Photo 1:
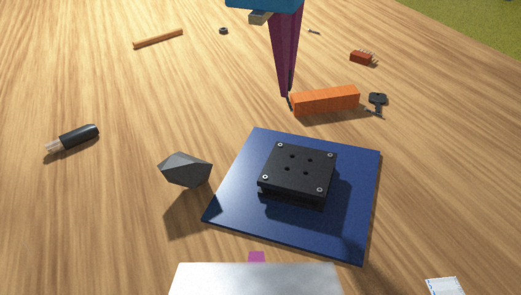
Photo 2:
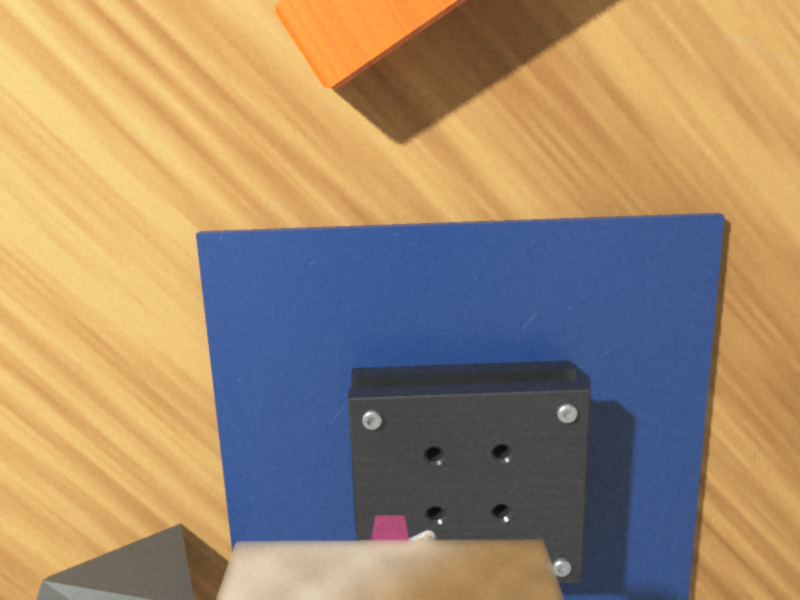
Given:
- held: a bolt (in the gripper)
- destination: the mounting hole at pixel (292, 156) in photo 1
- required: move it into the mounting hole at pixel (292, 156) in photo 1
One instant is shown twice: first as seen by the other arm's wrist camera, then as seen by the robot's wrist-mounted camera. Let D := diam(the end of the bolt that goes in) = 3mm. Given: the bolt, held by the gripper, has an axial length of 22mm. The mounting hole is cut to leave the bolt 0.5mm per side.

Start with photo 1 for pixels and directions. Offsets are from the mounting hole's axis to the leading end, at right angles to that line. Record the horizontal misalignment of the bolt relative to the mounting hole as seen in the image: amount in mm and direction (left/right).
1 mm left

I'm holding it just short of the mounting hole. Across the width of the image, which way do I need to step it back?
To the right.

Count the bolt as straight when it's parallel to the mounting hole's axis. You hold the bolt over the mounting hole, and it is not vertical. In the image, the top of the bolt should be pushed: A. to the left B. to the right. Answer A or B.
B

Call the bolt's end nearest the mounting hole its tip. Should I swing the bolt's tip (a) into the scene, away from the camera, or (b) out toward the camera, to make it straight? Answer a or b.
a

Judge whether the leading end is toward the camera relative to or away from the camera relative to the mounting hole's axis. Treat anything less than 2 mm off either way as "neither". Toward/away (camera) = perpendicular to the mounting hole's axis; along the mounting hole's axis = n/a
Away

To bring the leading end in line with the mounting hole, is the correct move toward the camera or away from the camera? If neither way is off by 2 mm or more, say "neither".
Toward
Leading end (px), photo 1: [292, 111]
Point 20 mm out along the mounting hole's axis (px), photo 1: [293, 139]
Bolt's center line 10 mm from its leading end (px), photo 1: [287, 99]
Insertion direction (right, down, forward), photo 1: [0.04, 0.75, 0.66]
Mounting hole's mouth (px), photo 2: [434, 455]
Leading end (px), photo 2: [429, 538]
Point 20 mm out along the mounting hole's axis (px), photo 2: [439, 501]
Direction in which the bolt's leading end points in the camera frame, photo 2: [0.47, 0.07, 0.88]
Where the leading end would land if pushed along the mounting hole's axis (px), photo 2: [419, 429]
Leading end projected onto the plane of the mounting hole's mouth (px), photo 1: [291, 150]
